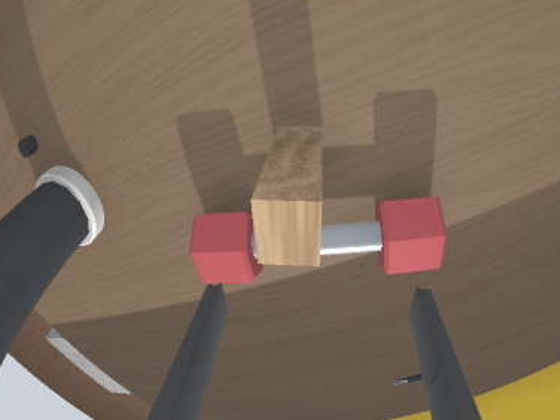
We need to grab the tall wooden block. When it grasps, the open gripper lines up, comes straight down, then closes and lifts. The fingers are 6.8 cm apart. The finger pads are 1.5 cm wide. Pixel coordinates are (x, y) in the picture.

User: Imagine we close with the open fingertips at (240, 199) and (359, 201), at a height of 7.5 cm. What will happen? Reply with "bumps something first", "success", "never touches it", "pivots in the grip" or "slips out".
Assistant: success
